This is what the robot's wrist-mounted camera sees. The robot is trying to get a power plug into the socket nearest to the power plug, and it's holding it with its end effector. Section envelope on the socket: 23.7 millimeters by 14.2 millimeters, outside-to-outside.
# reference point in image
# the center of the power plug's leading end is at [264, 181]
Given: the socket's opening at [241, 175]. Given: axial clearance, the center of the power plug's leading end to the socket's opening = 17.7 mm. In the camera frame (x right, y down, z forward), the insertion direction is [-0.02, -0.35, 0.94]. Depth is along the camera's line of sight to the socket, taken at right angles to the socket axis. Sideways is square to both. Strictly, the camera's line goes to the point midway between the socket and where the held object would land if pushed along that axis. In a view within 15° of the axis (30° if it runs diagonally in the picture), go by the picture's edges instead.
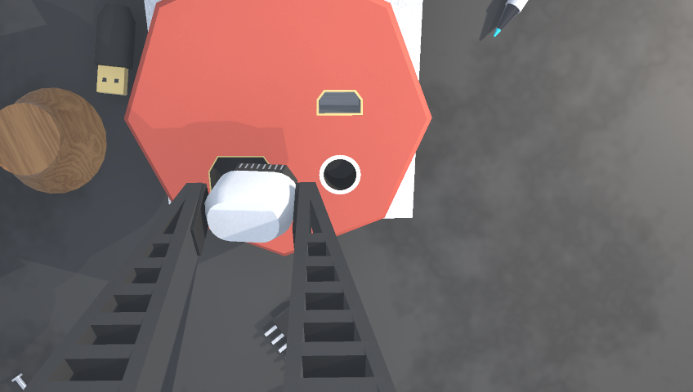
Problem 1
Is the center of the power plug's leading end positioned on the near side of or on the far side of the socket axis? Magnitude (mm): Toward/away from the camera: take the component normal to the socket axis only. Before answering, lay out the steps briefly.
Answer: Leading end at [264, 181], socket at [241, 175]
Gap along the axis ≈ 17.7 mm
Pushed straight in, it lands at [270, 166]
Its miss has a component of 19.6 px to the near side
Scale that way ≈ 2.52 px/mm
Offset = 19.6 / 2.52 = 7.8 mm
Answer: near side, 7.8 mm

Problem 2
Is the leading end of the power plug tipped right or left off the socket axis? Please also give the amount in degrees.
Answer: right, 3°

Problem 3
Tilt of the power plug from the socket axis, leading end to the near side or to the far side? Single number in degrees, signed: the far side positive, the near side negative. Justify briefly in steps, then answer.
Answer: If it were straight, the power plug would be seen about 20° from end-on
It's seen about 30° from end-on
Its back end leans 30 - 20 = 10° to the far side, so its leading end points to the near side
Answer: -10
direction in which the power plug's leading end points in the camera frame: [0.10, -0.47, 0.88]
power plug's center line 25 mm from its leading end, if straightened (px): [254, 208]
